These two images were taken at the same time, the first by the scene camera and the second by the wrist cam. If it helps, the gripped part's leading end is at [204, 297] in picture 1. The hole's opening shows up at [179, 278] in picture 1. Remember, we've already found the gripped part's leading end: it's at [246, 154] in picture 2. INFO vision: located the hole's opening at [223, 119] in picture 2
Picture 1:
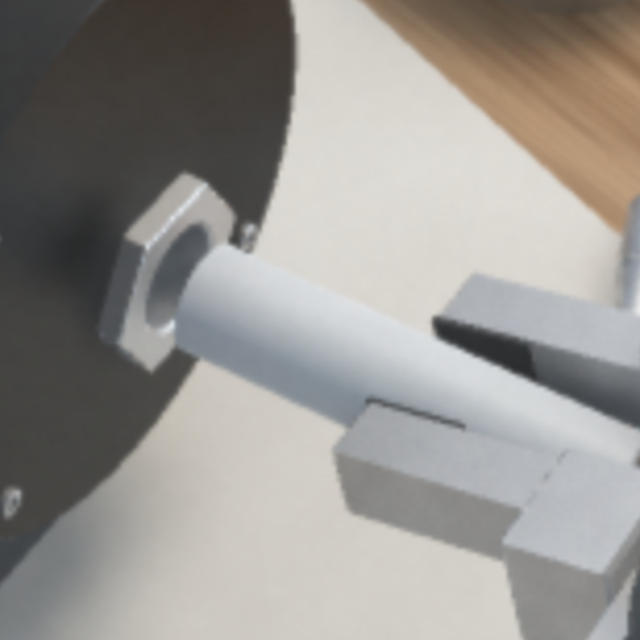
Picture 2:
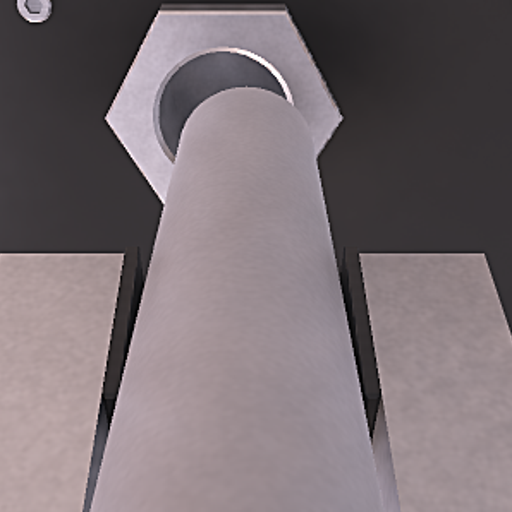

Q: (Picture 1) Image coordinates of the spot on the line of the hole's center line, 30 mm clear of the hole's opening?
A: [321, 345]
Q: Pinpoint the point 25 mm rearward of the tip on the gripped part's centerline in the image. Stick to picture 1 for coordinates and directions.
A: [325, 353]
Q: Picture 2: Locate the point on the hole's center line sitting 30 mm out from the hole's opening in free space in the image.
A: [219, 195]
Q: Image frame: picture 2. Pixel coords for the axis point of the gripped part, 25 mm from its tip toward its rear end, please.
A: [244, 224]
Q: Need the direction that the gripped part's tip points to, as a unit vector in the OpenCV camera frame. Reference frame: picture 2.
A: [0.01, -0.52, 0.86]
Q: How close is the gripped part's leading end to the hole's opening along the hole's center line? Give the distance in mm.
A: 8 mm
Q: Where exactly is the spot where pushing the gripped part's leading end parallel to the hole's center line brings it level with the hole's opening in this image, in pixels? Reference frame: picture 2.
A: [245, 136]
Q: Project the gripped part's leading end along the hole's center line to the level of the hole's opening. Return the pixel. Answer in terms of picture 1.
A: [168, 279]
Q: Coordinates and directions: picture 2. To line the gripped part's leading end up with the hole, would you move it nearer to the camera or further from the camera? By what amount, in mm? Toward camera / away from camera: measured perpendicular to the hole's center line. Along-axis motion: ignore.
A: 3 mm nearer
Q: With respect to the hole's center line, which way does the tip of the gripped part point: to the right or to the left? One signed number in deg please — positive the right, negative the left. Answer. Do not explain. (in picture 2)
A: 1
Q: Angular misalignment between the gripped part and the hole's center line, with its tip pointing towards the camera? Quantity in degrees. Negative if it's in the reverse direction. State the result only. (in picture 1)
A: 1
